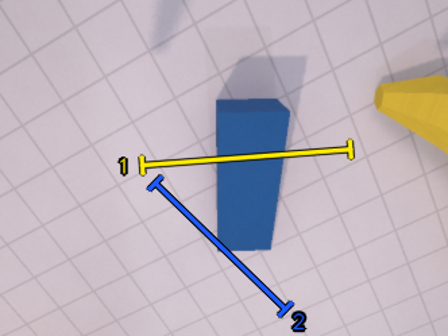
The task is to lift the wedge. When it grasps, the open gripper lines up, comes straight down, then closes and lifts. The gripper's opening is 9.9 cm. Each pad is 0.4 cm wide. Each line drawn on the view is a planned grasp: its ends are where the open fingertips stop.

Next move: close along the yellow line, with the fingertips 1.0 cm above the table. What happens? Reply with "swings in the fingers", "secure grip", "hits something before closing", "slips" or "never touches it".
secure grip
